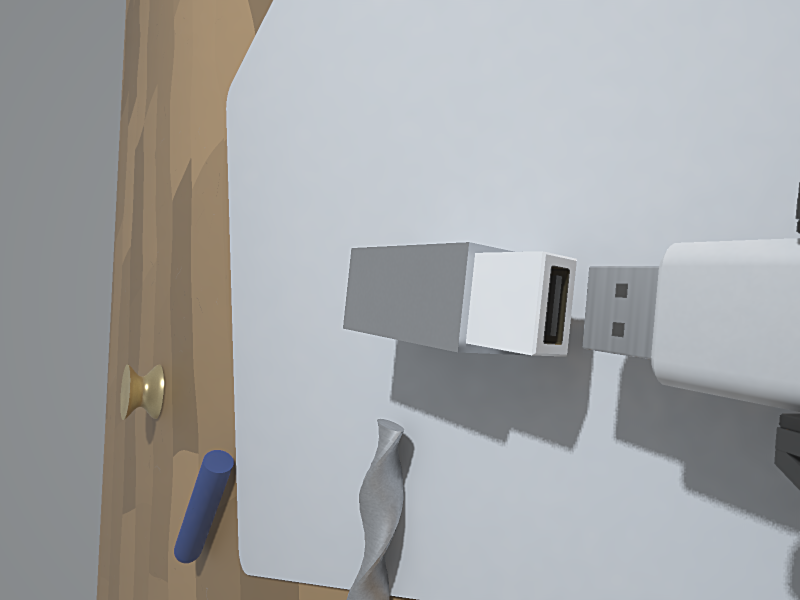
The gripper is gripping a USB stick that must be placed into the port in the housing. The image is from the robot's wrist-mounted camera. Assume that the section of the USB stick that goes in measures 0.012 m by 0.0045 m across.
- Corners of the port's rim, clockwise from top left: (551, 264), (570, 268), (562, 345), (542, 344)
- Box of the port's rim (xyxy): [542, 264, 570, 345]
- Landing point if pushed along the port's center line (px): (556, 305)
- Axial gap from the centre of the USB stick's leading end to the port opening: 6.7 mm

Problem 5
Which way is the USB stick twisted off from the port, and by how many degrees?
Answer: Counterclockwise, 2°
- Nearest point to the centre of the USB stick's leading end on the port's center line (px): (594, 308)
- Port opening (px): (556, 305)
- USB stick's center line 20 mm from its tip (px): (744, 319)

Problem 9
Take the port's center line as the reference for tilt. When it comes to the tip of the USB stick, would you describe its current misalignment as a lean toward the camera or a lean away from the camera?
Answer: Away
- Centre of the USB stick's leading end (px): (594, 308)
